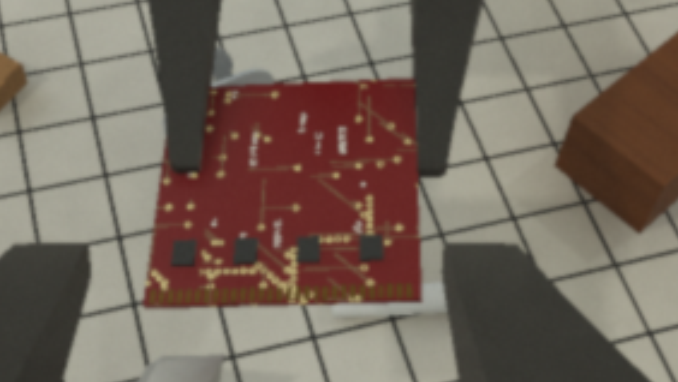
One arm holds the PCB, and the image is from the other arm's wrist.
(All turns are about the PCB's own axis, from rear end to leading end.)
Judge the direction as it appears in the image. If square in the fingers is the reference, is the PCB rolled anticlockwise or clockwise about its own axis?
Anticlockwise
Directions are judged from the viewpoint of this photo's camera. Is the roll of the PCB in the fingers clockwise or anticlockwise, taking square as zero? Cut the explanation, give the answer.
Anticlockwise
